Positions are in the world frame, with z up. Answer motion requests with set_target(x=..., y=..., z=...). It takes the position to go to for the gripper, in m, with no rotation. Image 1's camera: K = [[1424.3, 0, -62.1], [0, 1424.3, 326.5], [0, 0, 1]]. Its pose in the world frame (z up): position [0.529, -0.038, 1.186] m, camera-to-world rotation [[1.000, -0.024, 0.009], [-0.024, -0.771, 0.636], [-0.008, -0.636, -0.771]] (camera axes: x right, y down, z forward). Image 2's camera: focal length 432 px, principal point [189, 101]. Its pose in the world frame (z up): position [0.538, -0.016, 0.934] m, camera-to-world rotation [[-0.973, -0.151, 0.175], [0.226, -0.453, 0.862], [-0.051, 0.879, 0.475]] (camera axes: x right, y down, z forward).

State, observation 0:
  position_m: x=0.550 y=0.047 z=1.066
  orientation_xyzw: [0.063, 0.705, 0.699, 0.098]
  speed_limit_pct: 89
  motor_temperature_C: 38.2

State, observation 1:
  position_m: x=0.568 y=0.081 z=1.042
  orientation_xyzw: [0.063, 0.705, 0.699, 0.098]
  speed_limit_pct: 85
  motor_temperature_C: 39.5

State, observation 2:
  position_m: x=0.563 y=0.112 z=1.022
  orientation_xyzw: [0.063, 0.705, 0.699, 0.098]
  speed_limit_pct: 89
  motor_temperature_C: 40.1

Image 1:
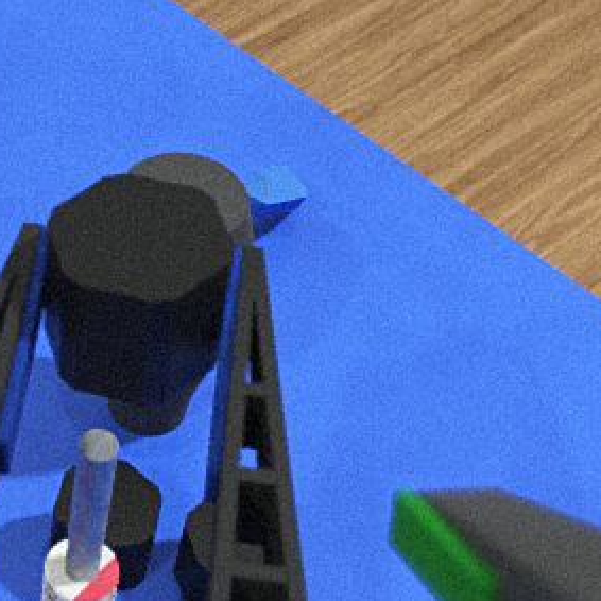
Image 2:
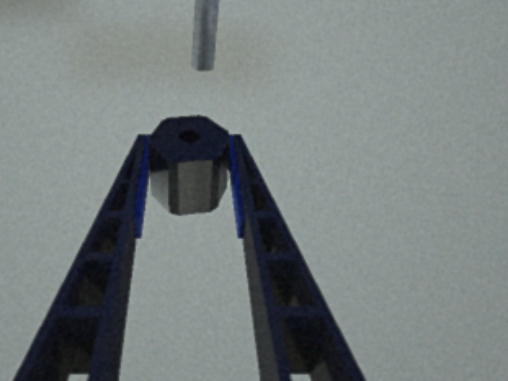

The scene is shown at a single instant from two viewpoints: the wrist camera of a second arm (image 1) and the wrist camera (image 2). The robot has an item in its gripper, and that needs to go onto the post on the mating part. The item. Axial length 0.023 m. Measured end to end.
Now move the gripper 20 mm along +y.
set_target(x=0.563, y=0.132, z=1.022)
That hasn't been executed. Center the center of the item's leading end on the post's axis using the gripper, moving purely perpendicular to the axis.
set_target(x=0.560, y=0.111, z=1.022)
